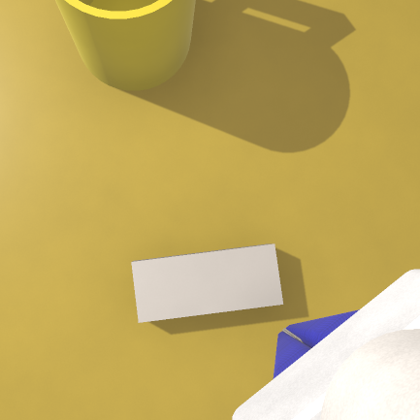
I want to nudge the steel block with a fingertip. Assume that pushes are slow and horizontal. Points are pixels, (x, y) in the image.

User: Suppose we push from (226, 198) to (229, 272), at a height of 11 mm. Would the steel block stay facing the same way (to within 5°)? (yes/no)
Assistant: no
